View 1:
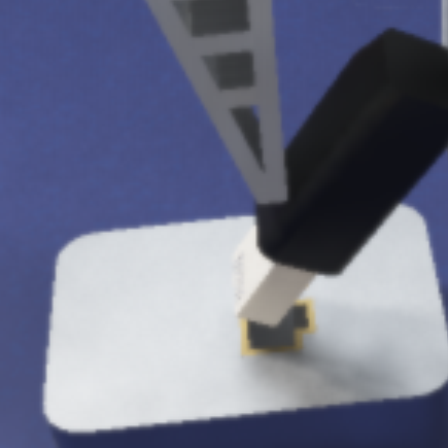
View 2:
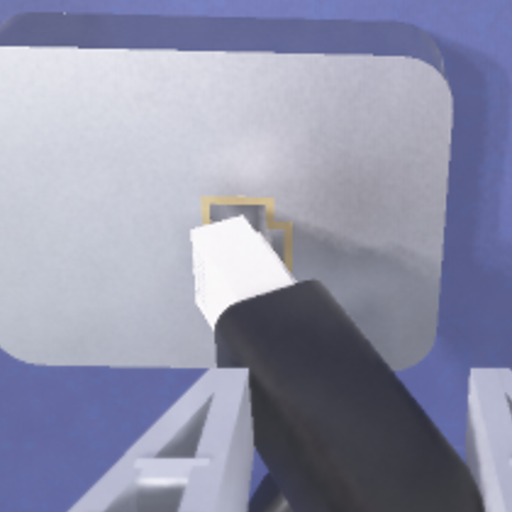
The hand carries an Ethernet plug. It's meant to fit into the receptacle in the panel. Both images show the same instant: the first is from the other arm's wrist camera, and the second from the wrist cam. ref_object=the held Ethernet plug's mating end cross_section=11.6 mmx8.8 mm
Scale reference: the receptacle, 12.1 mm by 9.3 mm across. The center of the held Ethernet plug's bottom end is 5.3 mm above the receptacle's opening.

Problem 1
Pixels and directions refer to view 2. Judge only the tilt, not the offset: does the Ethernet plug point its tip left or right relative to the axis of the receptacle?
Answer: left
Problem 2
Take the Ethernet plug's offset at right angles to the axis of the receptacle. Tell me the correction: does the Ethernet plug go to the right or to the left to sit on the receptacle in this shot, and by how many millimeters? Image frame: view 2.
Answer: To the right, 2.2 millimeters
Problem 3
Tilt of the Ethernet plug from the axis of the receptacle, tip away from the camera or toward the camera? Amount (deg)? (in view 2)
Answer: 3.7° toward
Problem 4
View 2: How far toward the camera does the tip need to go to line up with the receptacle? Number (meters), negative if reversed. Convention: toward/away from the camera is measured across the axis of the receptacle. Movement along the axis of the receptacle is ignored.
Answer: -0.0005
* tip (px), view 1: (253, 290)
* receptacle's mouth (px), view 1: (270, 319)
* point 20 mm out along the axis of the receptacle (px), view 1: (258, 217)
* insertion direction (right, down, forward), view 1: [-0.03, 0.67, 0.74]
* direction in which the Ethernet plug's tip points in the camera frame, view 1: [-0.54, 0.48, 0.69]
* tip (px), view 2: (218, 259)
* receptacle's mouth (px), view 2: (239, 247)
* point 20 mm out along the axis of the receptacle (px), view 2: (219, 329)
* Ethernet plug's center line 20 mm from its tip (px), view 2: (289, 363)
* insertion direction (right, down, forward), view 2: [0.00, -0.49, 0.87]
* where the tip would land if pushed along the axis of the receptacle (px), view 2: (223, 240)
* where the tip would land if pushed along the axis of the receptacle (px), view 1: (256, 316)
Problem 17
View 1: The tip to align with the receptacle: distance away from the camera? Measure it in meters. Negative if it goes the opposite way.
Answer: -0.0011
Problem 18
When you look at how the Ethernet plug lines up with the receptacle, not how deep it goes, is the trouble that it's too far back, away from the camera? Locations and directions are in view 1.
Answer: Yes
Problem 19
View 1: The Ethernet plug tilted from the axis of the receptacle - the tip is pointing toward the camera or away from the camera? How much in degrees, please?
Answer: 13.9° away
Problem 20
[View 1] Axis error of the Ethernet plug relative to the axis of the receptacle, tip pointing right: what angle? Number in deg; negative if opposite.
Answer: -28.9
